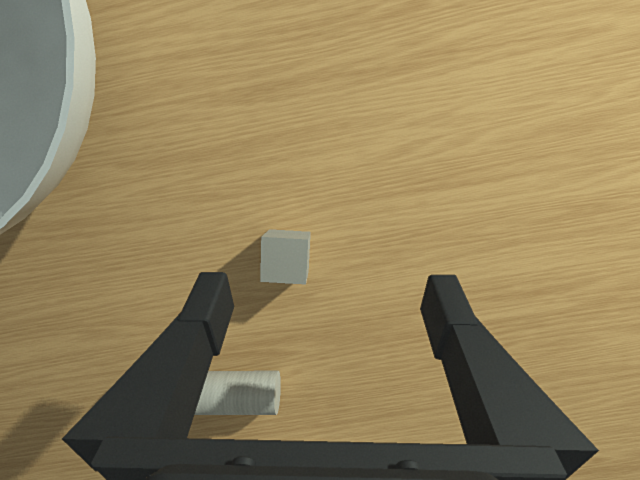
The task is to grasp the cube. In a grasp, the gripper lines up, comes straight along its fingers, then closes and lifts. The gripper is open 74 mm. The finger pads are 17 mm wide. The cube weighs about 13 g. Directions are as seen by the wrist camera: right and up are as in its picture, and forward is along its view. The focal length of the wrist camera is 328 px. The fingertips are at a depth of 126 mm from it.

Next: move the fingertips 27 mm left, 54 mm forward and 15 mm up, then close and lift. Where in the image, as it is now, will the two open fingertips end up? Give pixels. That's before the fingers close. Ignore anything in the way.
(209, 248) and (343, 249)

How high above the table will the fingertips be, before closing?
13 mm

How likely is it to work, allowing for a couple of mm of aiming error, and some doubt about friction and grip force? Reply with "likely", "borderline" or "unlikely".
likely
